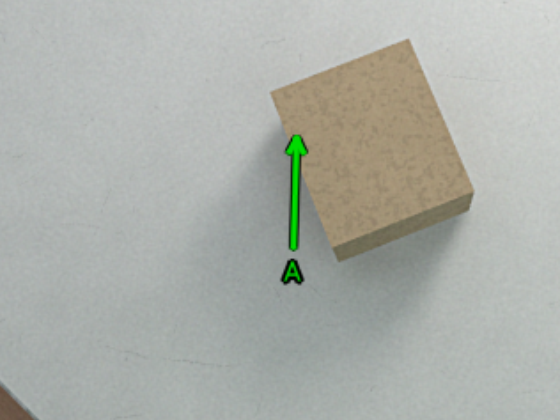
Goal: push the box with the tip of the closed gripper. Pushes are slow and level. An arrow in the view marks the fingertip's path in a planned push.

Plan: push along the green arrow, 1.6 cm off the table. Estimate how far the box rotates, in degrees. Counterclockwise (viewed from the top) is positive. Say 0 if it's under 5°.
-14
